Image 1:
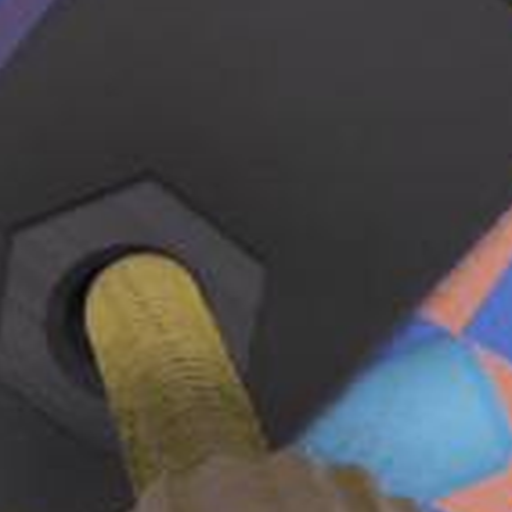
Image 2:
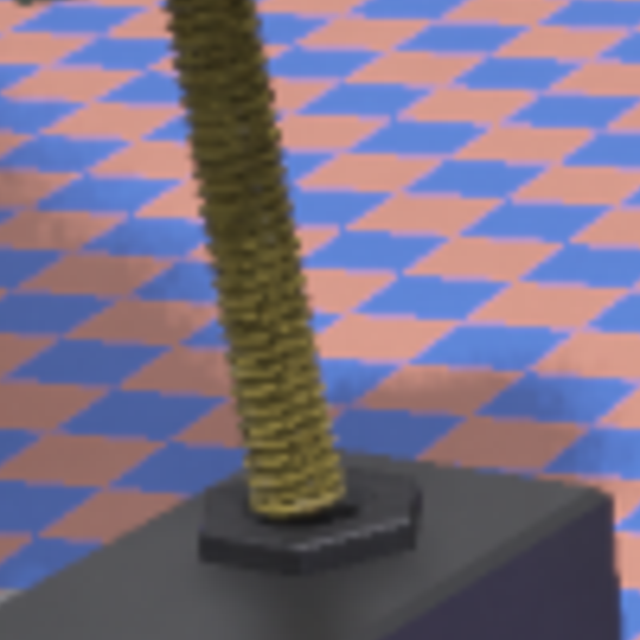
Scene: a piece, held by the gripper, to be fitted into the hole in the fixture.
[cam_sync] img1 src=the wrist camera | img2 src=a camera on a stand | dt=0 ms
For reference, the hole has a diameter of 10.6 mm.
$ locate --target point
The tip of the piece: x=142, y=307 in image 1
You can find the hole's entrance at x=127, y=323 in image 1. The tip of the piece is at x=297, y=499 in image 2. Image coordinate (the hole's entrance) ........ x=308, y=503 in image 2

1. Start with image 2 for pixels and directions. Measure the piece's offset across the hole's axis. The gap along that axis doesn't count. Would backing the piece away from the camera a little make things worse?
No
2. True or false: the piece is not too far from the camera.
True
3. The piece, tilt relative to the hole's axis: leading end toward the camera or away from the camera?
toward
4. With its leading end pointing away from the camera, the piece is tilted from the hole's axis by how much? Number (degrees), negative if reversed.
-3
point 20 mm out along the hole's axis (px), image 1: x=142, y=401
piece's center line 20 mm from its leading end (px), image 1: x=175, y=398
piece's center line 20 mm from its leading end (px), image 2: x=264, y=310
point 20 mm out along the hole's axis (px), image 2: x=288, y=316
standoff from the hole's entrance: 1.1 mm
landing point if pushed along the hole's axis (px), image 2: x=298, y=510
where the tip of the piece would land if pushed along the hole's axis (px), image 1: x=141, y=303
